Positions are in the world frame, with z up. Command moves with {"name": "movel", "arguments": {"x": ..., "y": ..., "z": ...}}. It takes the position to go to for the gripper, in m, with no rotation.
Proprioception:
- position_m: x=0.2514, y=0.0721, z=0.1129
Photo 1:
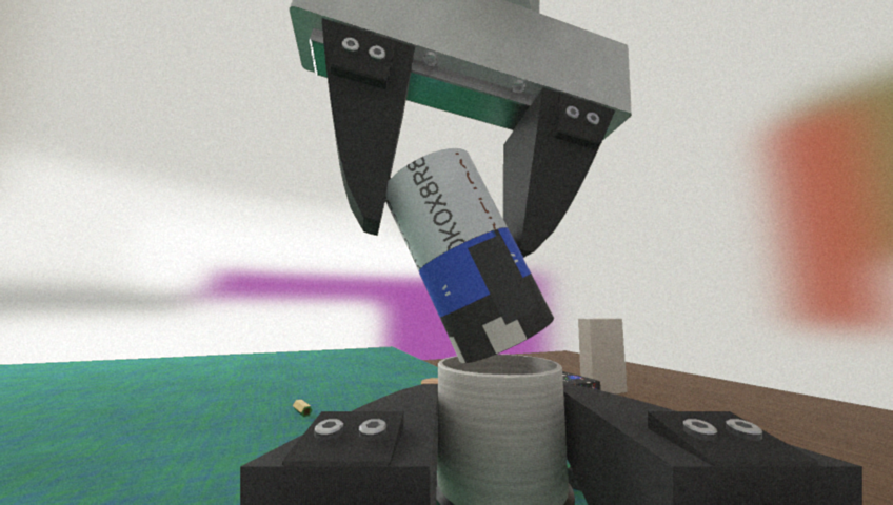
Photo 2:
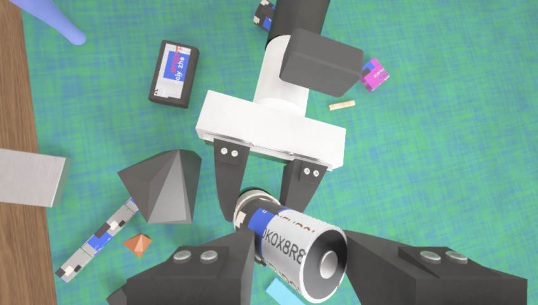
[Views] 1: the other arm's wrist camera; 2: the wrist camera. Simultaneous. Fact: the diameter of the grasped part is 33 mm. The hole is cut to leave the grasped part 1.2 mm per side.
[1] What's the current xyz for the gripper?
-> x=0.2514, y=0.0721, z=0.1129

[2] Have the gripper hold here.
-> {"name": "movel", "arguments": {"x": 0.2514, "y": 0.0721, "z": 0.1129}}
